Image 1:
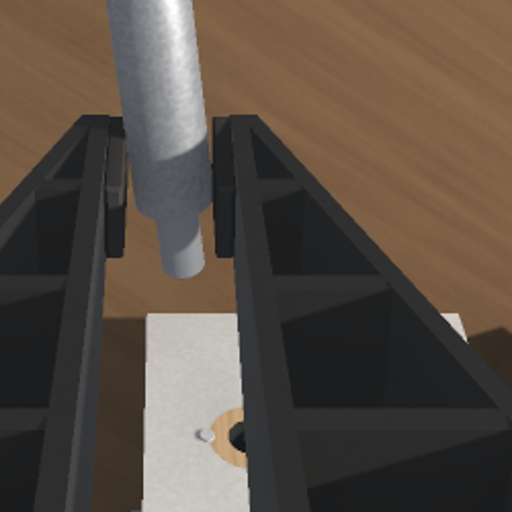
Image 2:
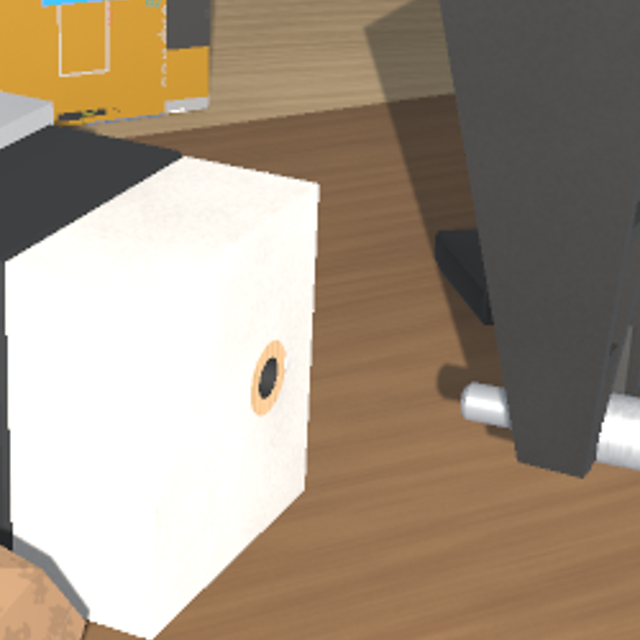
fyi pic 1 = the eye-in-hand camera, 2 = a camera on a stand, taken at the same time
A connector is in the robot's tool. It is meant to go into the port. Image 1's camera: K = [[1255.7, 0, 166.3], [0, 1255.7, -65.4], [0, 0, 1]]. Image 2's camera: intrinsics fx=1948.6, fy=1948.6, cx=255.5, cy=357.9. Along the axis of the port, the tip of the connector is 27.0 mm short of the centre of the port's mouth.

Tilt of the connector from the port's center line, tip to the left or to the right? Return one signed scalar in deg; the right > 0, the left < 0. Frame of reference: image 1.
6.5

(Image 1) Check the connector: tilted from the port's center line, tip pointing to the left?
no
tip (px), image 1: (184, 270)
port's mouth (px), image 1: (250, 436)
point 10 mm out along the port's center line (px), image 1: (252, 378)
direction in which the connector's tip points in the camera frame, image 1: [0.11, 0.92, 0.37]
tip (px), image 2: (463, 399)
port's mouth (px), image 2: (268, 378)
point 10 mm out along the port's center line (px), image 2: (330, 393)
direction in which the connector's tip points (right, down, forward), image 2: [-0.93, -0.18, 0.30]
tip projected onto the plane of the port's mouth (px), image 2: (296, 358)
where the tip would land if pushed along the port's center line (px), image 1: (183, 433)
